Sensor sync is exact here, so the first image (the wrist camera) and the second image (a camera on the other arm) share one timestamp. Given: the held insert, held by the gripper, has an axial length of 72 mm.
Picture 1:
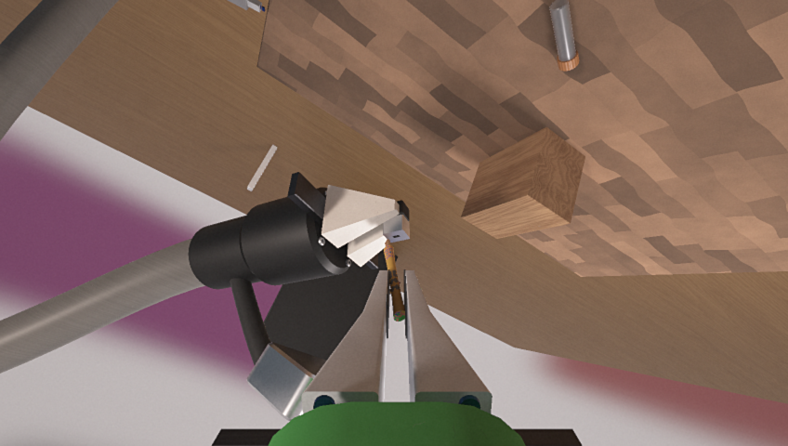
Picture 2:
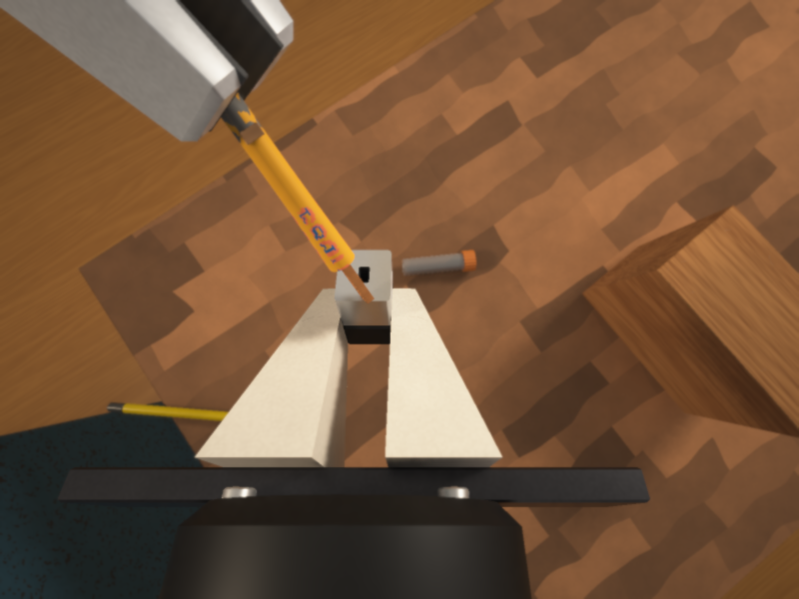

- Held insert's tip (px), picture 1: (387, 241)
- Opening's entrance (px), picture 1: (396, 236)
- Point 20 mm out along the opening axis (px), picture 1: (396, 265)
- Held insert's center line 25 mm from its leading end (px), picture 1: (390, 261)
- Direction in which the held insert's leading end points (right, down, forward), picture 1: [-0.11, -0.43, 0.89]
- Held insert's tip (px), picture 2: (368, 298)
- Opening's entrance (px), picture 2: (363, 274)
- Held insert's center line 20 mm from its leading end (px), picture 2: (313, 222)
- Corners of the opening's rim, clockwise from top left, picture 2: (359, 267), (369, 267), (368, 282), (358, 282)
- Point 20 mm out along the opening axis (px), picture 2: (353, 211)
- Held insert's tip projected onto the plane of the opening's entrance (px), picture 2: (368, 301)
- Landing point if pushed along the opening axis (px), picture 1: (387, 239)
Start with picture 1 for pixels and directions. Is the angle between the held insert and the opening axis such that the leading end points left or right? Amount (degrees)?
5 degrees left
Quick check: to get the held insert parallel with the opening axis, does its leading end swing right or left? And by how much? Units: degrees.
5 degrees right
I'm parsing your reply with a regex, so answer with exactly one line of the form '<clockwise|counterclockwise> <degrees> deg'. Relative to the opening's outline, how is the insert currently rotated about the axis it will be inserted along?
counterclockwise 35 deg
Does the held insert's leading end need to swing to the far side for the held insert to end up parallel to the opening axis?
No
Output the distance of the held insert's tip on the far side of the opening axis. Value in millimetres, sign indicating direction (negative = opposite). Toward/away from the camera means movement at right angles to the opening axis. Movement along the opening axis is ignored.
4.1
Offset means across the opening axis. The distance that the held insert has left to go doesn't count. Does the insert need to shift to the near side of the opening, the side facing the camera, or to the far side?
near
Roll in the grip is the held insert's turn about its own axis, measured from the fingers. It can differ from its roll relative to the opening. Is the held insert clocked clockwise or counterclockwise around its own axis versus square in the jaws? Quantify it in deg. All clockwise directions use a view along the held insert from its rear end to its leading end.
30 degrees clockwise
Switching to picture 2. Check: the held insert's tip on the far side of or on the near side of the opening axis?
Near side
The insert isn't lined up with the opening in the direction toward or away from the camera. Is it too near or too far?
Too near
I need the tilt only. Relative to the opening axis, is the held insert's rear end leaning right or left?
Left
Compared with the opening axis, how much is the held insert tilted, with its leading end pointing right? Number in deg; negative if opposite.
22
